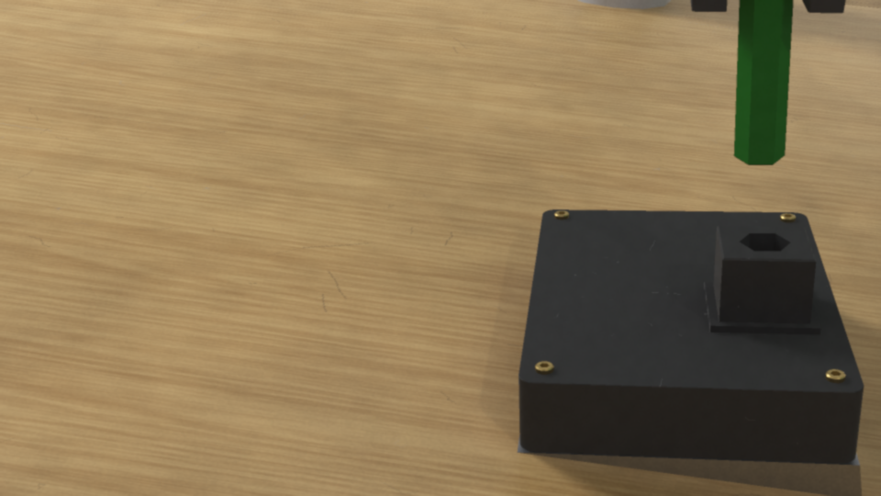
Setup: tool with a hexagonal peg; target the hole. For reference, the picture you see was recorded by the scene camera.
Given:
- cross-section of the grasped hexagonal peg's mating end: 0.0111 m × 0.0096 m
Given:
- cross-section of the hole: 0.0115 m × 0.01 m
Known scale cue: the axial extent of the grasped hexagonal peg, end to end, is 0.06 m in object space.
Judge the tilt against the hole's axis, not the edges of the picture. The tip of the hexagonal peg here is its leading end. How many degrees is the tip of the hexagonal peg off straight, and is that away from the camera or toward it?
3°, away from the camera

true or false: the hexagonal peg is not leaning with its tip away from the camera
false

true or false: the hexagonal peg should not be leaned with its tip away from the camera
true

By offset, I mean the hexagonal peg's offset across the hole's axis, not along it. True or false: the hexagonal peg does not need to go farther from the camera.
True

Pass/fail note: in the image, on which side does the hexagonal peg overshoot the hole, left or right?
Left

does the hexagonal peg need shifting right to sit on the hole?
yes

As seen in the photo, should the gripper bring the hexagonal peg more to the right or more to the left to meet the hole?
It should bring it more to the right.
